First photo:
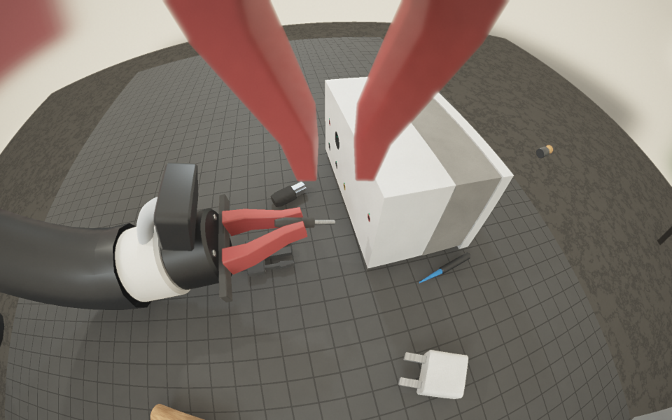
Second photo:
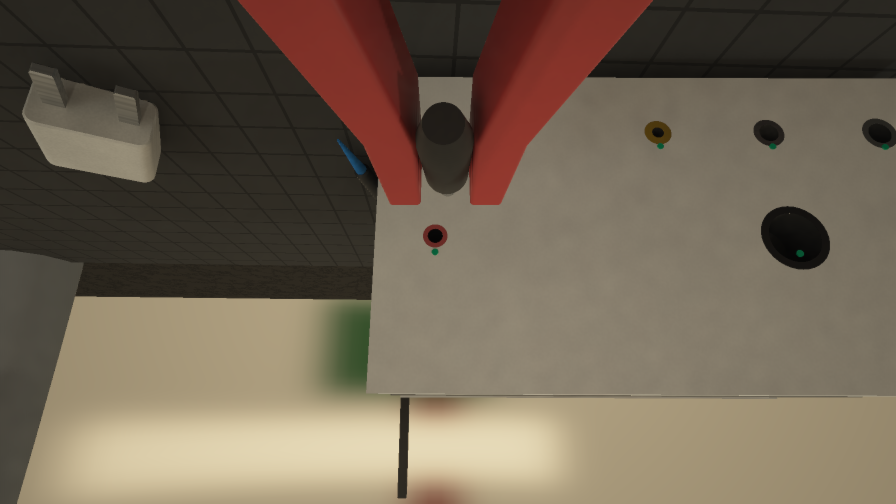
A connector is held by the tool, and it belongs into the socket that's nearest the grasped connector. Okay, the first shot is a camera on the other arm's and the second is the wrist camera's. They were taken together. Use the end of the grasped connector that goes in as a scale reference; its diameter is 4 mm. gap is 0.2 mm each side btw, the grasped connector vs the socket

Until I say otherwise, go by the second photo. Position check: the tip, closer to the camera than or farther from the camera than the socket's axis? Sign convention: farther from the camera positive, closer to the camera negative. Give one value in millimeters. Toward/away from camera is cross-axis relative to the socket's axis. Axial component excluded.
1.7
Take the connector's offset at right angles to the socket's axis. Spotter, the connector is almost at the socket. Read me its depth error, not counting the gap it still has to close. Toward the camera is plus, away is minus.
-1.7 mm
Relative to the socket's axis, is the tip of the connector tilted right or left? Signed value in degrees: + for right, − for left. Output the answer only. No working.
1
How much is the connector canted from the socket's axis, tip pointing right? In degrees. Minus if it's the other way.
1
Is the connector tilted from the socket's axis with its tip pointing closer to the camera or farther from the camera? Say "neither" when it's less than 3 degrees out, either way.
farther
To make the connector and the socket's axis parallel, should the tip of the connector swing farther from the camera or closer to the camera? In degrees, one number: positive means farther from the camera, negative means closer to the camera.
-16
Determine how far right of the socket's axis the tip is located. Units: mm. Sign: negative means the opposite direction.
3.6
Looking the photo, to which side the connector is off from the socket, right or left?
Right
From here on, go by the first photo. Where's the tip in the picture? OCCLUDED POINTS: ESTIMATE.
[334, 222]
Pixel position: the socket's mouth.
[368, 217]
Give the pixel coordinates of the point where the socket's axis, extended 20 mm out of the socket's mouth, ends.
[345, 222]
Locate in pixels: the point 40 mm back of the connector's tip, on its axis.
[285, 223]
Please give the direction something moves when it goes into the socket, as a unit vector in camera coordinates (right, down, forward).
[0.97, -0.18, 0.17]
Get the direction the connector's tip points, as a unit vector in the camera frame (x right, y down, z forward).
[0.92, 0.00, 0.39]
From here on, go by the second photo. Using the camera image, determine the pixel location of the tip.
[447, 188]
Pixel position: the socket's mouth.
[435, 235]
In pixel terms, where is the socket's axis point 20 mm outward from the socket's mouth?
[433, 208]
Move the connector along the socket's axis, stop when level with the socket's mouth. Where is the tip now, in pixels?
[447, 230]
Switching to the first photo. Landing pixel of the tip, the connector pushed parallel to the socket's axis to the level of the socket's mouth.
[367, 215]
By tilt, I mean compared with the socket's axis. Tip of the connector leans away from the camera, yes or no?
Yes
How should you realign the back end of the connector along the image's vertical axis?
Tilt it down
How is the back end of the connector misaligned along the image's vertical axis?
Tilted up
